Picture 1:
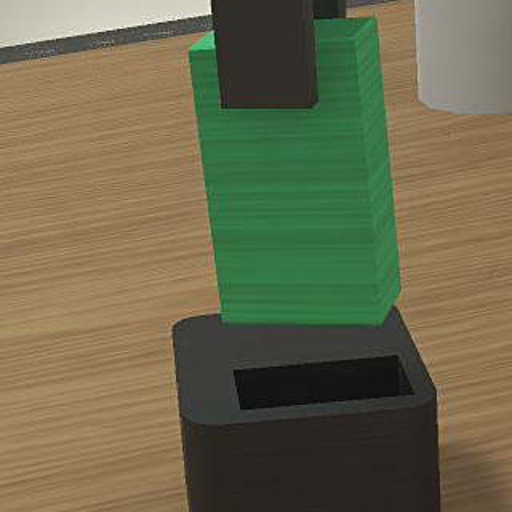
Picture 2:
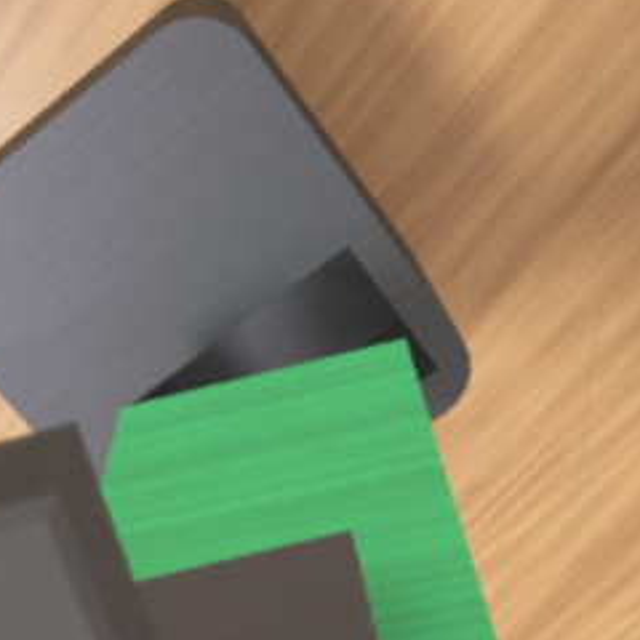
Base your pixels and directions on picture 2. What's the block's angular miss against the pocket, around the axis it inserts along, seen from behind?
22.0 degrees clockwise
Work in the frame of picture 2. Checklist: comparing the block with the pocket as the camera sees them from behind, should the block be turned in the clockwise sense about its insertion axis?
No
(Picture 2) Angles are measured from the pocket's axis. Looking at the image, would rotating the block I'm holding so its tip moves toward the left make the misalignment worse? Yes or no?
No
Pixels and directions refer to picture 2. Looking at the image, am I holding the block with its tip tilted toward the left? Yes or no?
No
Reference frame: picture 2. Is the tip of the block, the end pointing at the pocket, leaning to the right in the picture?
Yes
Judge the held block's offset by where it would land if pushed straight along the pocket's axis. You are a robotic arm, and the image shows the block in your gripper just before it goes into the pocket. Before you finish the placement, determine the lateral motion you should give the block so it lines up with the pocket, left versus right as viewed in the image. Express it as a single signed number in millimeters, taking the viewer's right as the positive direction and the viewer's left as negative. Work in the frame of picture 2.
+1.3 mm
